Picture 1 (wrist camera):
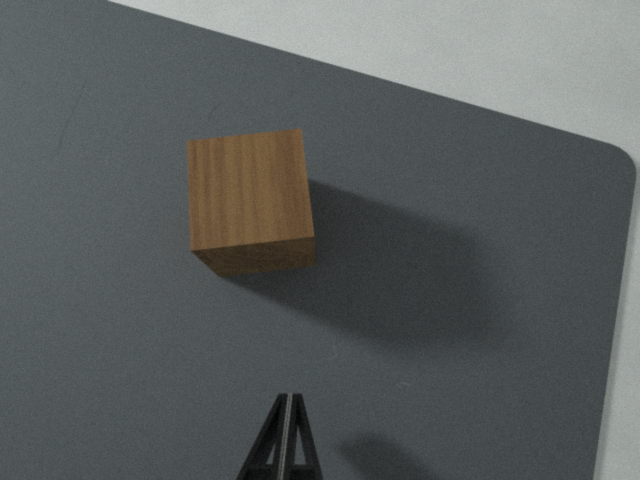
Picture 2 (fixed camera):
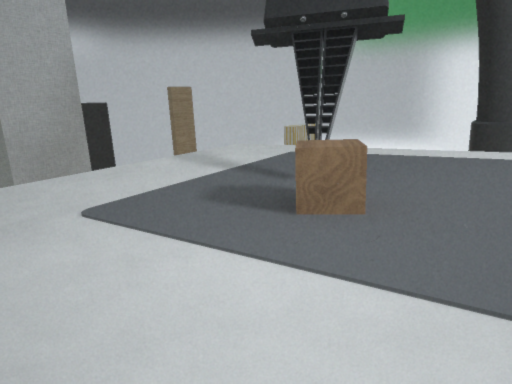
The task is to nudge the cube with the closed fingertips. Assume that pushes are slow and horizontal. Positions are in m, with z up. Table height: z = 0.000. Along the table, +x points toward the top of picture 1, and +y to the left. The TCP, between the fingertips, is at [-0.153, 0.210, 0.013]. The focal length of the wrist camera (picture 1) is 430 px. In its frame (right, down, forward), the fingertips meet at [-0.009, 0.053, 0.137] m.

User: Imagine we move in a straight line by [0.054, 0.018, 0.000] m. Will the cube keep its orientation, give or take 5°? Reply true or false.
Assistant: false

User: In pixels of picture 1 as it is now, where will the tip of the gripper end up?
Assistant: [242, 244]

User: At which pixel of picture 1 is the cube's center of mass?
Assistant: [256, 208]

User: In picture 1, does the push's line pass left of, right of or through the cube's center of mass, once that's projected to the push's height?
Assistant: Left of it

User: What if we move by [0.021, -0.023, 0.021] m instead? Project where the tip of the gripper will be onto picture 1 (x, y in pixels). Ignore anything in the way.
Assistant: [368, 334]

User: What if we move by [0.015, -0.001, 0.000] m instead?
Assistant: [295, 357]

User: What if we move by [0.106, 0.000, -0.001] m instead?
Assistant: [296, 119]
